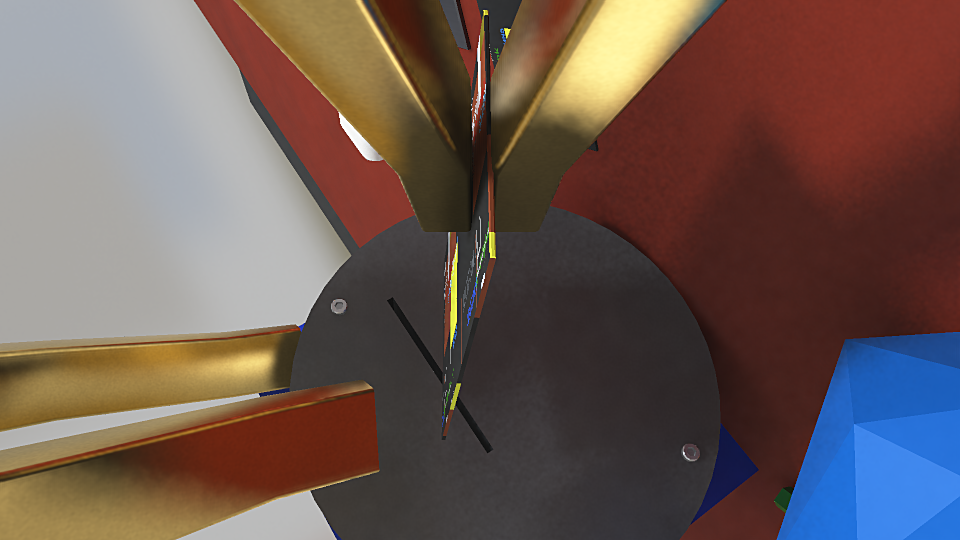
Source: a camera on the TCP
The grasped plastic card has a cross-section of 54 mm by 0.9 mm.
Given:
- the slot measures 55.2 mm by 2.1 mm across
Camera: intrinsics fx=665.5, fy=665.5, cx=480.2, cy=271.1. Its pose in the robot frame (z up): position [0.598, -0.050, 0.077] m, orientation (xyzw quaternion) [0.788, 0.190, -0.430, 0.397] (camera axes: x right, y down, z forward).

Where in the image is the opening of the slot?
[437, 371]

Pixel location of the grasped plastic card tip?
[444, 342]

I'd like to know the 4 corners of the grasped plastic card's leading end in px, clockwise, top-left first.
[444, 262], [447, 262], [445, 435], [441, 434]

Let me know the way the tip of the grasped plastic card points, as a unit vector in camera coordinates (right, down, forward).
[-0.13, 0.52, 0.85]

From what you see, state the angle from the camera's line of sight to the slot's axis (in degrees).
19°

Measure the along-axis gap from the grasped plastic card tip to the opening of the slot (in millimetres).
16.7 mm

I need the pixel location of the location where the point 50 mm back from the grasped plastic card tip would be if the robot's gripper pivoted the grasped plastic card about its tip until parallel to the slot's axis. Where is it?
[451, 252]

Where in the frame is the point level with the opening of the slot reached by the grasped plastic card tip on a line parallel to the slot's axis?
[443, 363]

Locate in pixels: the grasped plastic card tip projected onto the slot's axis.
[438, 350]

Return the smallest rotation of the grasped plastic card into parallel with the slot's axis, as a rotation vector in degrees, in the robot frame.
[4, -1, -1]

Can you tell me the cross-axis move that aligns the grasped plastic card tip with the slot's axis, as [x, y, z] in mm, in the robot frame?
[1.1, -0.2, 2.7]

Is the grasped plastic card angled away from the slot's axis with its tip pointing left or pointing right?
Left

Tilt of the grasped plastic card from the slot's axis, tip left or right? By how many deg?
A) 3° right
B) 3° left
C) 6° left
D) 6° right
B

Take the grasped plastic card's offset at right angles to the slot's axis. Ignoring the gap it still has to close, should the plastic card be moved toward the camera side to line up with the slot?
Yes

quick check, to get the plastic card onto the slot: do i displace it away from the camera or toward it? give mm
toward the camera, 2.5 mm

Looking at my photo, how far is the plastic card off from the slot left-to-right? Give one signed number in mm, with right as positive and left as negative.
+1.5 mm

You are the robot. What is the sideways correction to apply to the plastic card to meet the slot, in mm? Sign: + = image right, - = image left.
-1.5 mm

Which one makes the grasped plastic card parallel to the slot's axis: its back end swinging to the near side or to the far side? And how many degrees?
Near side, 4°

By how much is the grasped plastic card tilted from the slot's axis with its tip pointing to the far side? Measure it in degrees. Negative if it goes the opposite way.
-4

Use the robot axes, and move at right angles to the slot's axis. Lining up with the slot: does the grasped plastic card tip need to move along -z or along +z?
+z

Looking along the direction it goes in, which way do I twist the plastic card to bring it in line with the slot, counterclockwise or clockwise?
Twist it 33° counterclockwise.

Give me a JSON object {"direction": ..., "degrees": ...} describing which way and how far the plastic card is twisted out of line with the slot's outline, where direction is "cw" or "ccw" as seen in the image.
{"direction": "cw", "degrees": 33}
